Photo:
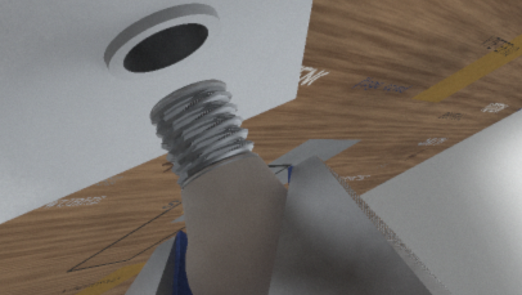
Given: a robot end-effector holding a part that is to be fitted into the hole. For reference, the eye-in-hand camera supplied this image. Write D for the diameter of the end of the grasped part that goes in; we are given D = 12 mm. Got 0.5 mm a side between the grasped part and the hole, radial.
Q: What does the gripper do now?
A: It's lined up and straight, so guide it straight in.
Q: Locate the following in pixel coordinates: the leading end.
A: (187, 99)
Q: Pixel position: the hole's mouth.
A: (166, 48)
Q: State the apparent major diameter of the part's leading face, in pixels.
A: 83 px
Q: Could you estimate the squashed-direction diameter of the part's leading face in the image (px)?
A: 27 px
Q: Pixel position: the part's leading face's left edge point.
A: (149, 116)
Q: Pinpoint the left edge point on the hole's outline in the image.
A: (124, 67)
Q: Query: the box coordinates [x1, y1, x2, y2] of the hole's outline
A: [123, 23, 208, 72]
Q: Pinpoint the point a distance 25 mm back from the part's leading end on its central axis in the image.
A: (260, 264)
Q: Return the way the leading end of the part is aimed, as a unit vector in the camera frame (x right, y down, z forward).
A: [-0.40, -0.90, 0.19]
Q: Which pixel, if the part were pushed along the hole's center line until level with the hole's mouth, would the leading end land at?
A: (164, 48)
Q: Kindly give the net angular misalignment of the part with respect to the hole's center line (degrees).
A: 0°
